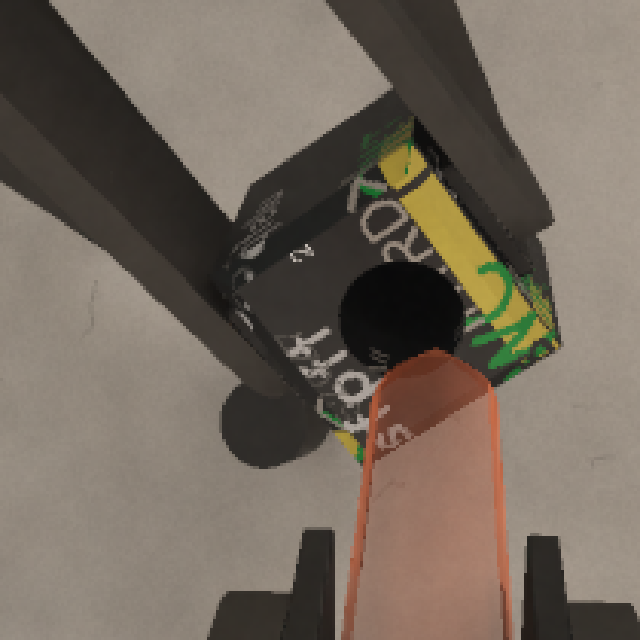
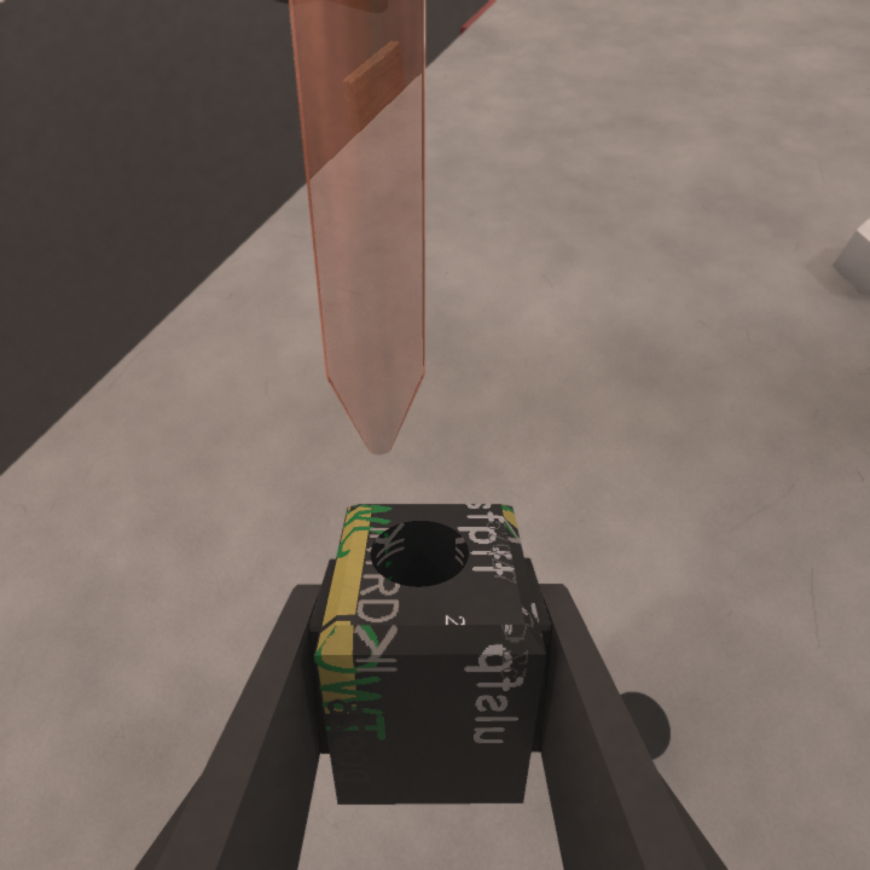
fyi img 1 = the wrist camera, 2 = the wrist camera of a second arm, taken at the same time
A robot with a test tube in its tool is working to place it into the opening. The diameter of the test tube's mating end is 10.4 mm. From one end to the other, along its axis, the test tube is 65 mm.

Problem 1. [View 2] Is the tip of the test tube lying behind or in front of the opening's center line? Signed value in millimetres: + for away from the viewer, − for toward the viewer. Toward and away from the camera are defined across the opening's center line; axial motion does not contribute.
0.0

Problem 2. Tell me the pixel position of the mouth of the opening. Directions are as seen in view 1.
[402, 320]

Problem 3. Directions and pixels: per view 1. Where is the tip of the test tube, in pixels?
[435, 362]

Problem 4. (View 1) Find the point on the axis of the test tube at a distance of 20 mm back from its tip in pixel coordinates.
[432, 481]

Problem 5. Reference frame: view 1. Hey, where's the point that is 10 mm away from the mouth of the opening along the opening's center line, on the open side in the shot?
[399, 364]

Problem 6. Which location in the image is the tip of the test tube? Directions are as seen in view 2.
[379, 448]

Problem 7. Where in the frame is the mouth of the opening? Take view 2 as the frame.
[419, 551]

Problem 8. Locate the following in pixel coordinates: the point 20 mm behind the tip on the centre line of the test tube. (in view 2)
[370, 268]

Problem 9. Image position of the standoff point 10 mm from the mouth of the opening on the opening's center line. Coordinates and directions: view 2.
[418, 486]

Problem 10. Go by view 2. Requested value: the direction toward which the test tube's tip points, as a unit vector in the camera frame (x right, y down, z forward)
[-0.01, 0.87, 0.48]

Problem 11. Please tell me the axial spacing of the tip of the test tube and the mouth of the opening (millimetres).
15.4 mm

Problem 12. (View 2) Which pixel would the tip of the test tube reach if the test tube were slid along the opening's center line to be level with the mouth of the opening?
[385, 552]

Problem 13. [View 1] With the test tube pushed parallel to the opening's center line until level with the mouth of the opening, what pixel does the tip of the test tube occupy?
[436, 294]

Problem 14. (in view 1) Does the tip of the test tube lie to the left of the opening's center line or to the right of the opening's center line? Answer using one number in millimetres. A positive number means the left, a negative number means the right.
-3.3

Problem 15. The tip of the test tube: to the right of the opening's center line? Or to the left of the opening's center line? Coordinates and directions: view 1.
right
